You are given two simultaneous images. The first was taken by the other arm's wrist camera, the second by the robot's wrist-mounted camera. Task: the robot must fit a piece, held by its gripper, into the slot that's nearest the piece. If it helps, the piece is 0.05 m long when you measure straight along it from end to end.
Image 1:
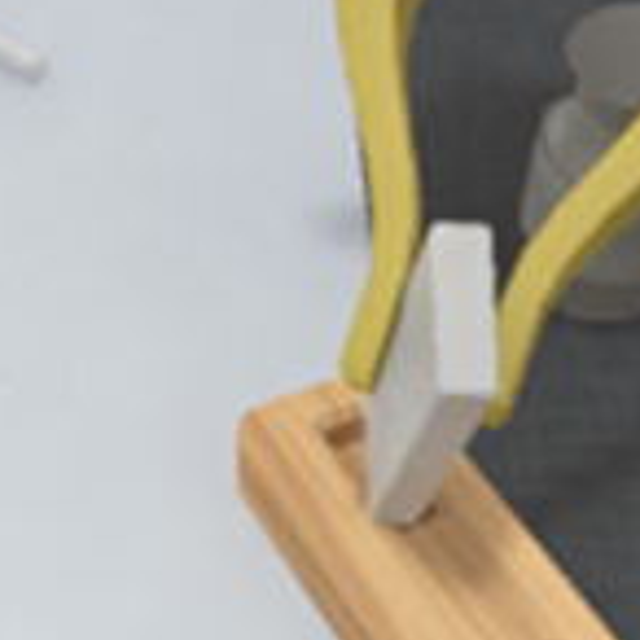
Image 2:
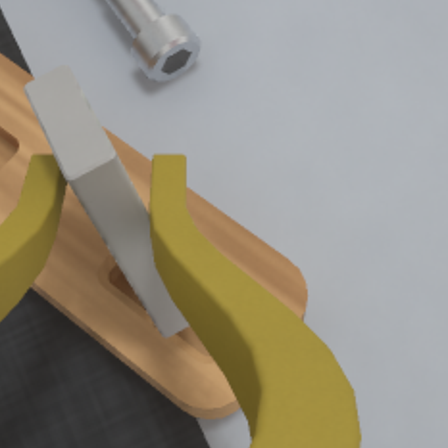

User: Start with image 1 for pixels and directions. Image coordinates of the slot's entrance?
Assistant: (380, 464)
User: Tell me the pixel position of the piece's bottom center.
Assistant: (389, 454)
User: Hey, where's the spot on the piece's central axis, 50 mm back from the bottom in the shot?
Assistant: (465, 307)
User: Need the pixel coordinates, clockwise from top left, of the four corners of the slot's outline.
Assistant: (318, 424), (366, 406), (444, 507), (395, 526)
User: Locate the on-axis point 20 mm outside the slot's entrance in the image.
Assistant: (392, 381)
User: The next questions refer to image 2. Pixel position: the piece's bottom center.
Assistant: (159, 281)
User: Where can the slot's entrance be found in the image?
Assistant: (170, 296)
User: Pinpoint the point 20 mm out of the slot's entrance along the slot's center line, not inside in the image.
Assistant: (162, 265)
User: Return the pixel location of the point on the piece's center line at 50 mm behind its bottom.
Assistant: (66, 117)
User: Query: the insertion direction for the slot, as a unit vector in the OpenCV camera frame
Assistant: [0.06, 0.40, 0.91]
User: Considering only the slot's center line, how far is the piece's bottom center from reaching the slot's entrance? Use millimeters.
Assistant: 5.0 mm
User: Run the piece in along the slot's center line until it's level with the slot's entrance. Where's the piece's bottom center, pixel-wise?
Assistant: (161, 288)
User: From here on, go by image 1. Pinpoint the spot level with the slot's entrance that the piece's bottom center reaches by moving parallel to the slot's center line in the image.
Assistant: (386, 474)
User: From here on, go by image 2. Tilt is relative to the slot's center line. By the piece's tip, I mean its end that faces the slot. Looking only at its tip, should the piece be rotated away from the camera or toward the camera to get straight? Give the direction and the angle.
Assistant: Away from the camera, 19.2°
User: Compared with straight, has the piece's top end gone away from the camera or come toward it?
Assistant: Away
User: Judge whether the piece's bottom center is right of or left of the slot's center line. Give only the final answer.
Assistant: Left
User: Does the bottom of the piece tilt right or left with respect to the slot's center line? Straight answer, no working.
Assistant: Right
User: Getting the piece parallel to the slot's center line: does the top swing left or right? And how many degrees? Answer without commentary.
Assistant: Right, 8.4 deg
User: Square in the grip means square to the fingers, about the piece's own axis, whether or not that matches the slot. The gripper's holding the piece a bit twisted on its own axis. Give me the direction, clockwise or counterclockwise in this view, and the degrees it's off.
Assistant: Counterclockwise, 23.5°
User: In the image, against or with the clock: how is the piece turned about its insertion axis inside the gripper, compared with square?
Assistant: against the clock
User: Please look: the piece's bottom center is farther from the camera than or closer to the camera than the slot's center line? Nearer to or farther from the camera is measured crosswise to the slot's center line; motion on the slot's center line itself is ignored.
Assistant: Farther
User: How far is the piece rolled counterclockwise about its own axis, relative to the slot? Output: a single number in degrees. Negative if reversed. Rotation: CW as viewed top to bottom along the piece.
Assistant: -24.7
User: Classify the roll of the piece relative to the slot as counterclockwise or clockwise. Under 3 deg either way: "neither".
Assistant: Clockwise
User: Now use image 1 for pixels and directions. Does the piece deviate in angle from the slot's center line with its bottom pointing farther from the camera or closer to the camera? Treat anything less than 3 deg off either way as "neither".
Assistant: Farther
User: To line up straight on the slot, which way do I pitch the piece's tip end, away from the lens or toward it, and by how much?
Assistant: Toward the lens, 19.0°
